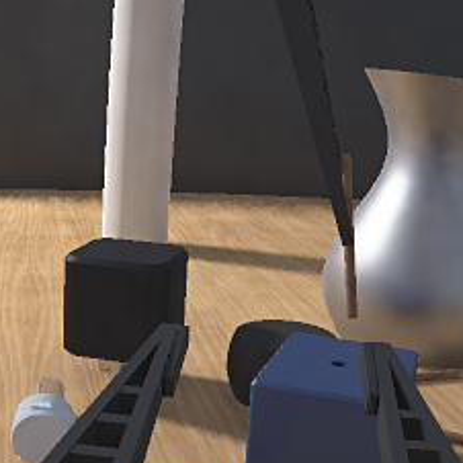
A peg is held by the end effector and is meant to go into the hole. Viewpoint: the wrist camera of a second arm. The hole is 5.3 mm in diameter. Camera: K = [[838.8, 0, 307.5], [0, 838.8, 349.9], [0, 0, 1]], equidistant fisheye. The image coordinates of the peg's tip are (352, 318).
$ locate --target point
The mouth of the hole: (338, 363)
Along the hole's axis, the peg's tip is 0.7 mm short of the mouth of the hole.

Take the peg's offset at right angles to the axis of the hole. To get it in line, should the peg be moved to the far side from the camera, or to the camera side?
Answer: To the camera side, 54.2 mm.
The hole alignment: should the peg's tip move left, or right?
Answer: Left
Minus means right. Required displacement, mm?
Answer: 3.0 mm
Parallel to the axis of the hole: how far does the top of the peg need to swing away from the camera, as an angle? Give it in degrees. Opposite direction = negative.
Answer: -18
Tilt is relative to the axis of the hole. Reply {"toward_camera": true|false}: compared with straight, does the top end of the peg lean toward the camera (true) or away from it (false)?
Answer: {"toward_camera": false}
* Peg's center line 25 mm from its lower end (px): (349, 255)
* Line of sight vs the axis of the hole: 71 degrees
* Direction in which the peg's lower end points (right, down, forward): [0.04, 1.00, 0.00]
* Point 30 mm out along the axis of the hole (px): (348, 276)
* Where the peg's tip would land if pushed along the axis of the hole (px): (352, 320)
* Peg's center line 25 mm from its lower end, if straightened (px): (359, 256)
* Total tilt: 20 degrees
